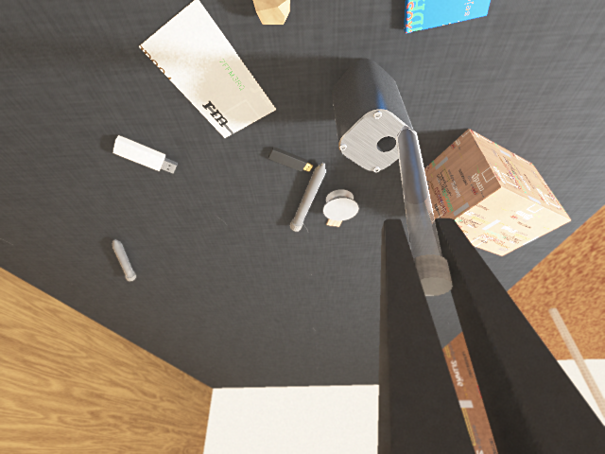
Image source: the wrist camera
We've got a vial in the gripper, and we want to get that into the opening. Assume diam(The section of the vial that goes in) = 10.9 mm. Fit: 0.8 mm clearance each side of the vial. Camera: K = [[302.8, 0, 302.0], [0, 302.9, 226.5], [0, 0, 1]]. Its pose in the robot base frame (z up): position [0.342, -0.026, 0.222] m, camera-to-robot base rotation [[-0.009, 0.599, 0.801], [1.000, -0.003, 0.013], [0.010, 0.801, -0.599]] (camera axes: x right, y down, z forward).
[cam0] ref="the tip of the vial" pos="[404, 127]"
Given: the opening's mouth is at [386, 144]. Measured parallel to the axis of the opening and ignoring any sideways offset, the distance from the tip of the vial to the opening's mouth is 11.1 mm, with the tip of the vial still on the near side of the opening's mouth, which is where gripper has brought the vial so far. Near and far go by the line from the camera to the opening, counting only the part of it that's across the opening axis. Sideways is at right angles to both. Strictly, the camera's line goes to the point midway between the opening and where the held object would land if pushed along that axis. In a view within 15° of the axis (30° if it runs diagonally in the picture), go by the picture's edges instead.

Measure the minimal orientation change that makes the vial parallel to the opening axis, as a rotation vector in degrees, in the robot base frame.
[-8, 3, 0]

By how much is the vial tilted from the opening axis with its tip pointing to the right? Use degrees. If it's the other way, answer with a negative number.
5

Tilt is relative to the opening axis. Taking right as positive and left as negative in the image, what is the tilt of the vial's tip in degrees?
5°

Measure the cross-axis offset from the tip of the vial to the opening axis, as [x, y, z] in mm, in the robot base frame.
[20.3, -3.8, 0.0]

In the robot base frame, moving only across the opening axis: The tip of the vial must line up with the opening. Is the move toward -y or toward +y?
-y

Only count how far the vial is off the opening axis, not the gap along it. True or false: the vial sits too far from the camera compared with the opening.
False

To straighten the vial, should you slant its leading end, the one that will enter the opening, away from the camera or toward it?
toward

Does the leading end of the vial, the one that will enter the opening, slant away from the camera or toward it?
away

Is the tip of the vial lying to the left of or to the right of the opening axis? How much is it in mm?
12.7 mm right

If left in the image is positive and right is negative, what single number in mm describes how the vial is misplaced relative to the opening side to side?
-12.7 mm

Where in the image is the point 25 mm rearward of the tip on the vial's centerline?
[409, 154]

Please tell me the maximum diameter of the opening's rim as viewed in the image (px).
20

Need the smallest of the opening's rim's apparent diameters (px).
15

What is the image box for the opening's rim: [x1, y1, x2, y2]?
[376, 136, 396, 152]

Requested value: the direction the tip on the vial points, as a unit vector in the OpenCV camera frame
[0.12, -0.76, 0.63]

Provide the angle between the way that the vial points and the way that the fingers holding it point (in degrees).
8

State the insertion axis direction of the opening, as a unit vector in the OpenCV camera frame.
[-0.01, -0.80, 0.60]

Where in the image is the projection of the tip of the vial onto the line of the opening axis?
[389, 155]

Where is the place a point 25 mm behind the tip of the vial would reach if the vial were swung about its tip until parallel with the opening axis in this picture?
[415, 156]

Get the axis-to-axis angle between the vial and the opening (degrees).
8
